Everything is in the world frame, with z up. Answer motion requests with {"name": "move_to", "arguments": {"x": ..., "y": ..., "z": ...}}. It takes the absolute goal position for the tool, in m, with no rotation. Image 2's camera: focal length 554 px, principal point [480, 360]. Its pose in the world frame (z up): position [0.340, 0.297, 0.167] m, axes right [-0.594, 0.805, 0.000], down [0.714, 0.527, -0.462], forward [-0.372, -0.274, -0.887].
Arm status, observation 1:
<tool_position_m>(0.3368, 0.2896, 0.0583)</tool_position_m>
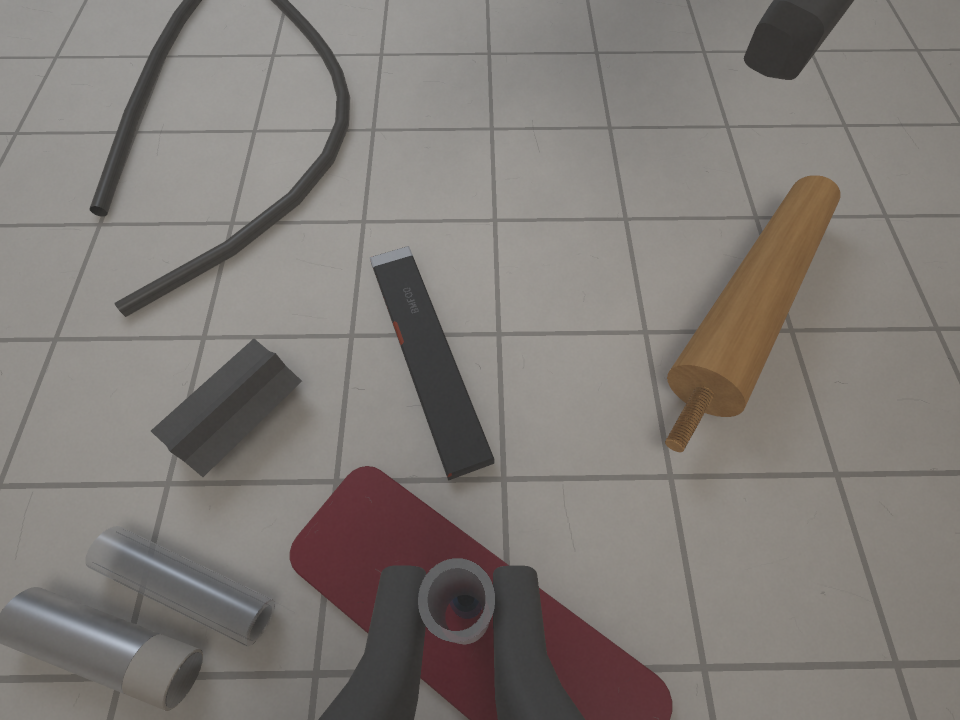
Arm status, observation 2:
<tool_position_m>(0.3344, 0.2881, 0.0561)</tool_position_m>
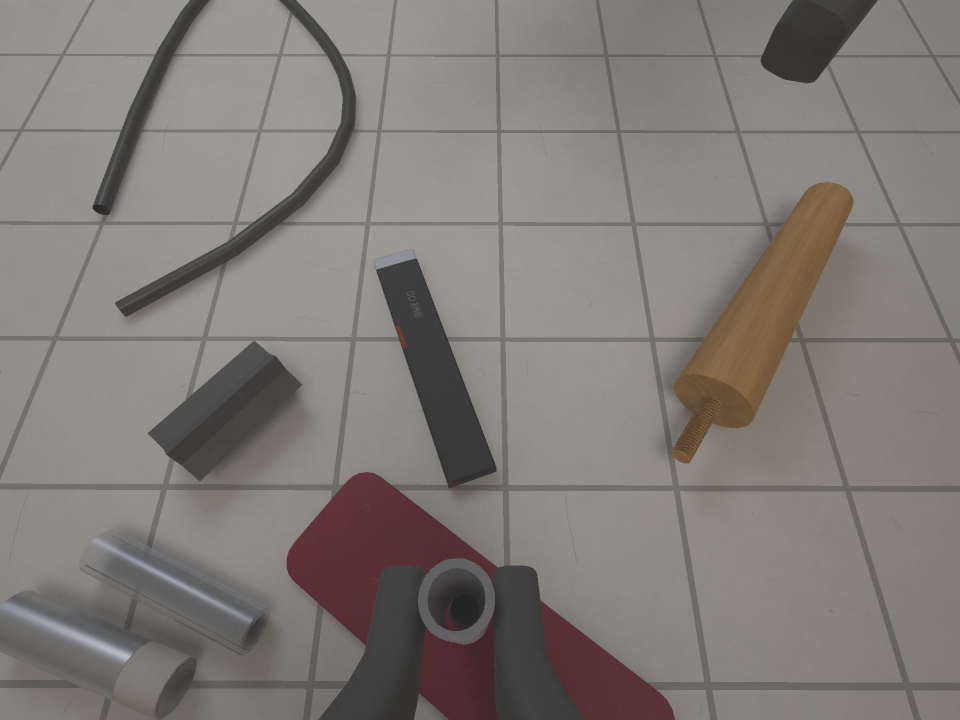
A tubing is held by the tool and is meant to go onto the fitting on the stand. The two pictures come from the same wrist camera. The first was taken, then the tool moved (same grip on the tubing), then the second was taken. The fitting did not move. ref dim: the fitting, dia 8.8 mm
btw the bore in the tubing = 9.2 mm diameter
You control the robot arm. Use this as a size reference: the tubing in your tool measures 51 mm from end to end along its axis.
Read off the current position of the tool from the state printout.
(0.3344, 0.2881, 0.0561)
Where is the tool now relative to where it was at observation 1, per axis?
(-0.0024, -0.0015, -0.0022)
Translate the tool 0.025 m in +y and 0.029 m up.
{"name": "move_to", "arguments": {"x": 0.3344, "y": 0.3131, "z": 0.0851}}
